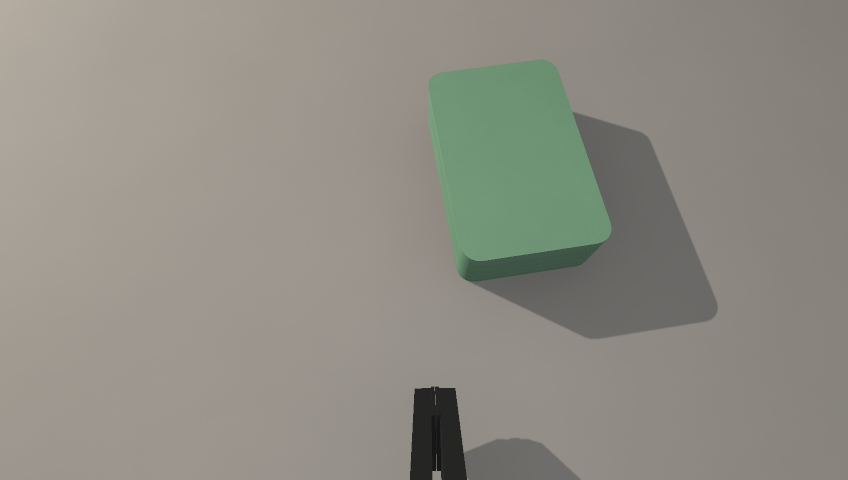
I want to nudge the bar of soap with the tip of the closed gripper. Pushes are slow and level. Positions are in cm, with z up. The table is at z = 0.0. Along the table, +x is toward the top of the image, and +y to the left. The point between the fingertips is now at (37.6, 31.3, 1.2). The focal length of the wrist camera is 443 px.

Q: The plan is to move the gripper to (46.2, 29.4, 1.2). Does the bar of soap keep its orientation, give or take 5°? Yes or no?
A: No
